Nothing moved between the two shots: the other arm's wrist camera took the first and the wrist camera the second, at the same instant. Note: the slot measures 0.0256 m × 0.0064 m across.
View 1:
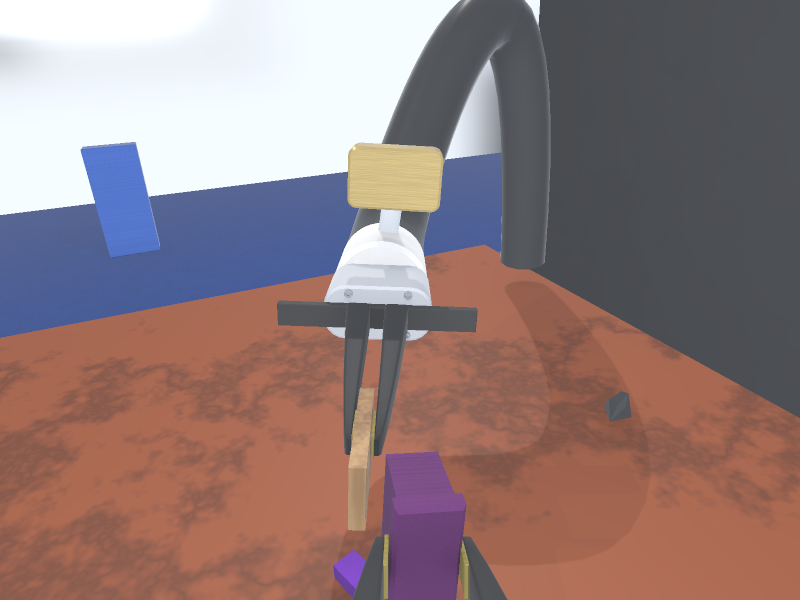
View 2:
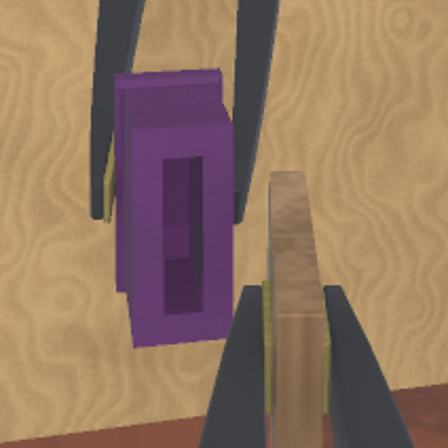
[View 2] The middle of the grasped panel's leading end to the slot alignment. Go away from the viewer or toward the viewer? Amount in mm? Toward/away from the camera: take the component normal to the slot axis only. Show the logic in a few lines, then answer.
View 2: tip at [285, 248], slot at [183, 236]
View 1: tip at [357, 500], slot at [408, 501]
Let g be the gap along the axis, d the offset away from view 2's camera, and s the offset to the right in view 2
s ≈ 14.5 mm
In view 2 it looks 6.4 mm out along the axis: 0.42 g + 0.9 d - 0.08 s = 6.4
In view 1 it looks 4.7 mm out along the axis: 0.65 g - 0.63 d + 0.43 s = 4.7
Solving: g = 4.0 mm, d = 6.5 mm
Final answer: 6.5 mm toward

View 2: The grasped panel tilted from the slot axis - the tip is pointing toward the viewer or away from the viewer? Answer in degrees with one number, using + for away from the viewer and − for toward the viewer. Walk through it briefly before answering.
Tip at [285, 248]
30 mm back along its center line: [292, 340]
If it were straight, that would be at [330, 347]
The difference has a component of 19.7 px toward the viewer
At about 7.04 px/mm, that's 19.7 / 7.04 = 2.8 mm
Its tail end leans asin(2.8 / 30) = 5° that way, so its tip points away from the viewer
Final answer: 5

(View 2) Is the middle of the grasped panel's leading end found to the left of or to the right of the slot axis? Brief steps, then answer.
Tip at [285, 248], slot at [183, 236]
Gap along the axis ≈ 4.0 mm
Pushed straight in, it lands at [280, 237]
Its miss has a component of 91.7 px to the right
Scale that way ≈ 6.3 px/mm
Offset = 91.7 / 6.3 = 14.6 mm
Final answer: Right

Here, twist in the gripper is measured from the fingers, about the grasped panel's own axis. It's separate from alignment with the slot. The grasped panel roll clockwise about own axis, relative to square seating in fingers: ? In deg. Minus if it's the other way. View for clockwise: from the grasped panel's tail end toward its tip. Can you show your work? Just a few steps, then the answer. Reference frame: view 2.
Across its tip, its midline runs from [267, 248] to [303, 248]
Square in the fingers, that would run from [267, 248] to [303, 248]
So it's rolled about 0°
Final answer: 0

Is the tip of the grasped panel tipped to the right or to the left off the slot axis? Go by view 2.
Right

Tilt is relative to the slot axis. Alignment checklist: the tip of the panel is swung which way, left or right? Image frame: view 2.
right
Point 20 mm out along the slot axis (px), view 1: [398, 462]
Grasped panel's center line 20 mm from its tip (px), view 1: [361, 460]
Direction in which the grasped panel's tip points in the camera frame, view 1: [-0.01, 0.35, -0.94]
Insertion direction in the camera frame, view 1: [0.16, 0.31, -0.94]
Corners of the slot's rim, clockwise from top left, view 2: [162, 159], [203, 156], [203, 311], [163, 315]
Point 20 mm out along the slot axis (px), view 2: [198, 296]
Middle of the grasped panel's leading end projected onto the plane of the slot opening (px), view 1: [358, 508]
